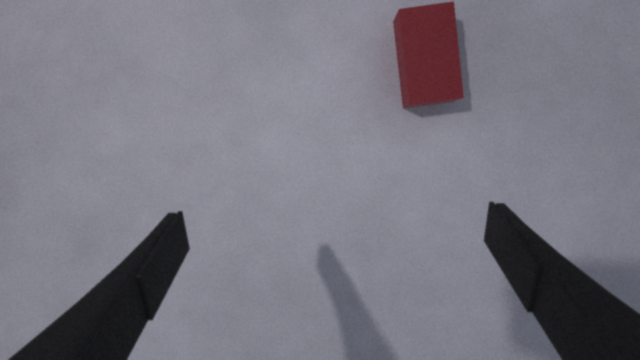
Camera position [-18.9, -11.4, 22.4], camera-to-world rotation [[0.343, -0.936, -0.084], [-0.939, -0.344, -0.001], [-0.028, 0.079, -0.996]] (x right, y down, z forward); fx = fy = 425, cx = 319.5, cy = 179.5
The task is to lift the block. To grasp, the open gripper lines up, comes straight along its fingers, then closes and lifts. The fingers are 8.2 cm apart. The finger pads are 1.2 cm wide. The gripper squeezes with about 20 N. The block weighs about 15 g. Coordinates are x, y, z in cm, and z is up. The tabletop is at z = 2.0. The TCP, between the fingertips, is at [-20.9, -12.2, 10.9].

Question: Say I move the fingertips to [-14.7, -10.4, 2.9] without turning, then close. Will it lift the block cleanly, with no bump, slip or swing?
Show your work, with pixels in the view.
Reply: Open fingertips: [252, 54] and [435, 47]
Their height above the table: 0.9 cm
Way in: a finger hits the block at [443, 65].
Answer: No
